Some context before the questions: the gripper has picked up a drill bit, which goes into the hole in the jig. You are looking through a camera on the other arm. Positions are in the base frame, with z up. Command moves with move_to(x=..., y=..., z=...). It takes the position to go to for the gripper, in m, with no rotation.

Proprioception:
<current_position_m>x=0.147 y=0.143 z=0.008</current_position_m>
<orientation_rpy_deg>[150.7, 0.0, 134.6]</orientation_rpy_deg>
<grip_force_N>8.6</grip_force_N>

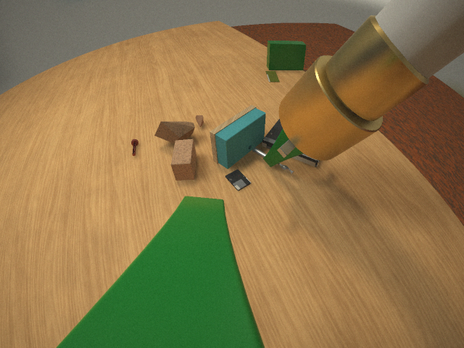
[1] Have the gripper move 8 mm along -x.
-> move_to(x=0.139, y=0.143, z=0.008)

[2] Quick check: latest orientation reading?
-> [150.7, 0.0, 134.6]
